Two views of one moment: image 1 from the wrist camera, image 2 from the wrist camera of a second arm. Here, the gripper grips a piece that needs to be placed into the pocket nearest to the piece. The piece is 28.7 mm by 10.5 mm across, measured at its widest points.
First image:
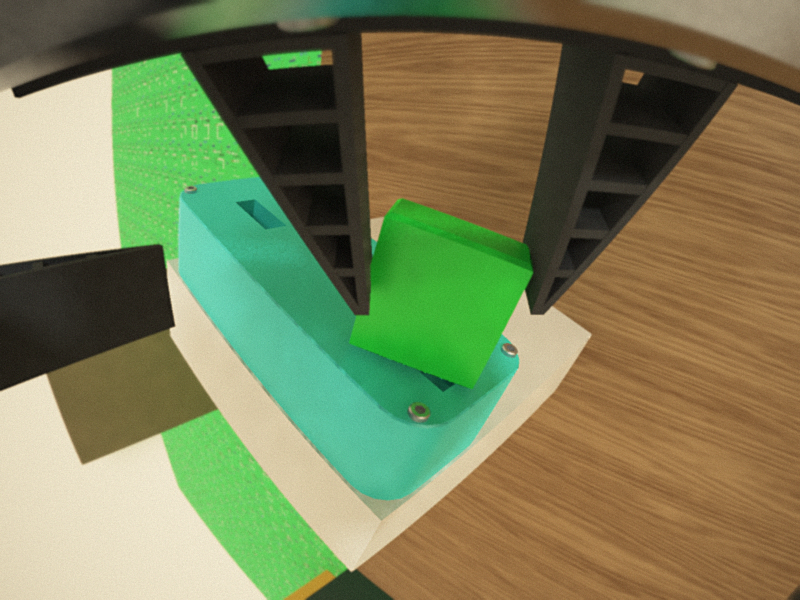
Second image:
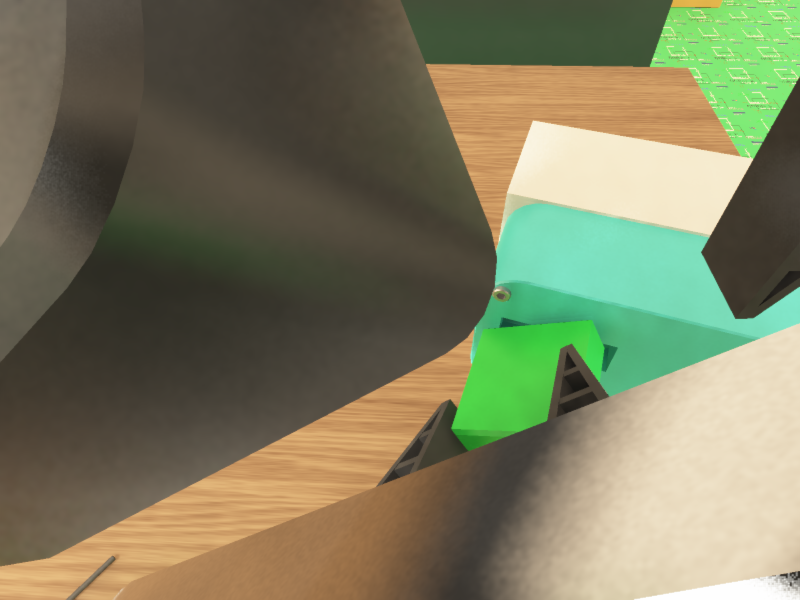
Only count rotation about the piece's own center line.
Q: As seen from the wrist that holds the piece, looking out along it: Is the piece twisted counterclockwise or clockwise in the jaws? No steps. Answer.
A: clockwise
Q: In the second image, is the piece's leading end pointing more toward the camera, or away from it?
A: away
